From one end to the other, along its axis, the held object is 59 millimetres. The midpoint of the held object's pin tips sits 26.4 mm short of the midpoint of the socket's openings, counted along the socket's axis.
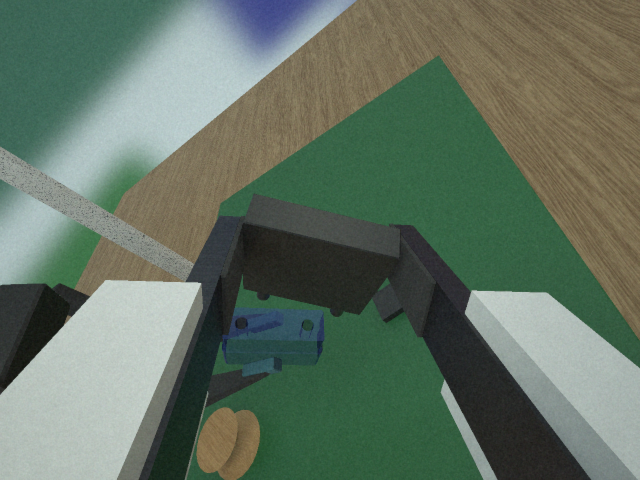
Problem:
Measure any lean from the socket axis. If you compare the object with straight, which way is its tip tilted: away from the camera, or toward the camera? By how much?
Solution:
Away from the camera, 2 degrees

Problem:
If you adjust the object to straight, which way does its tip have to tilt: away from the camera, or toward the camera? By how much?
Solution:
Toward the camera, 2 degrees

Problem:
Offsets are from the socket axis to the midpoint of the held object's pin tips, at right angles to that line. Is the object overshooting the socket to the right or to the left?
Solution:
right

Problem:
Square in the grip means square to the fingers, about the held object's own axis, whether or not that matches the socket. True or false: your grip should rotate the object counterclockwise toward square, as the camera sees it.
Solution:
True

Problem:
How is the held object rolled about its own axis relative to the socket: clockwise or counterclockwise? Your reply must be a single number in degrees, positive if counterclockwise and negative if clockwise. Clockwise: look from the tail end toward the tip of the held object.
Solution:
-10

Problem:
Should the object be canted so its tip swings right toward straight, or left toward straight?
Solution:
Right

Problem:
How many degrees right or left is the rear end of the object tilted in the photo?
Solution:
2° right.
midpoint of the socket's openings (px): (275, 323)
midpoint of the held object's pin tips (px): (300, 303)
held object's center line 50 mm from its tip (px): (320, 241)
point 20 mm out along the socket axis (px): (276, 306)
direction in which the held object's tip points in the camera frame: [-0.18, 0.54, 0.82]
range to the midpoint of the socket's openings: 18.0 cm
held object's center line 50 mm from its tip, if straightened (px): (315, 235)
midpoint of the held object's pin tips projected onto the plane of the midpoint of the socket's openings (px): (294, 326)
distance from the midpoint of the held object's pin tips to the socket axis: 9.8 mm
